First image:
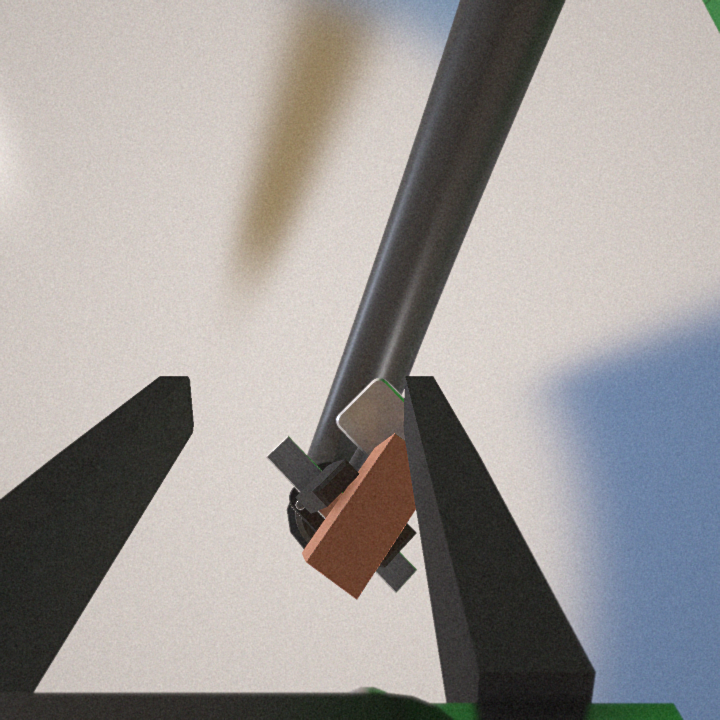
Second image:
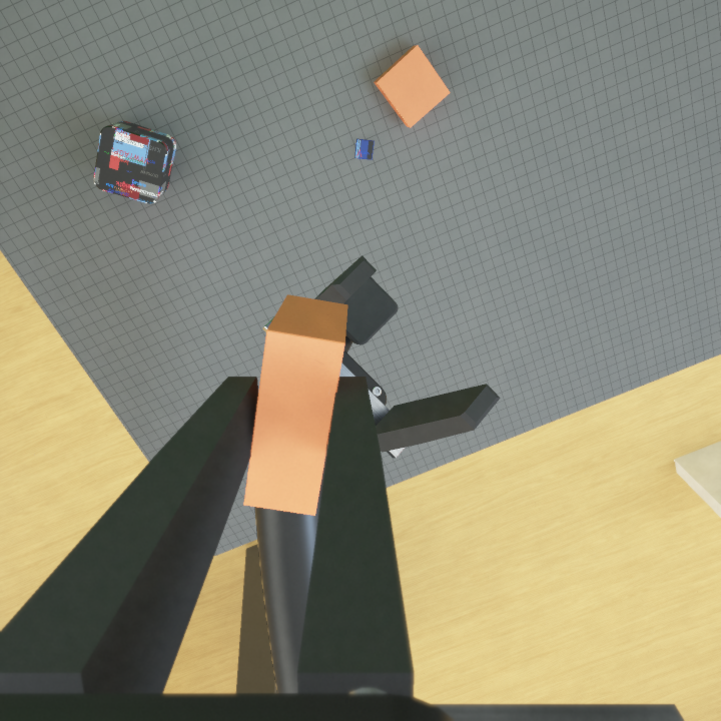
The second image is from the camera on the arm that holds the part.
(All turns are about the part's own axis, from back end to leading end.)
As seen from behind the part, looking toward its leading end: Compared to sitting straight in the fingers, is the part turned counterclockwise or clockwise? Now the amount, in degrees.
10° clockwise

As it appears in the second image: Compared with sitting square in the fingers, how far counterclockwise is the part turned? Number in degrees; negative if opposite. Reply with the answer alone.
-10

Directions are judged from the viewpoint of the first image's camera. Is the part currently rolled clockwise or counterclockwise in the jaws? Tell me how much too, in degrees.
10° counterclockwise
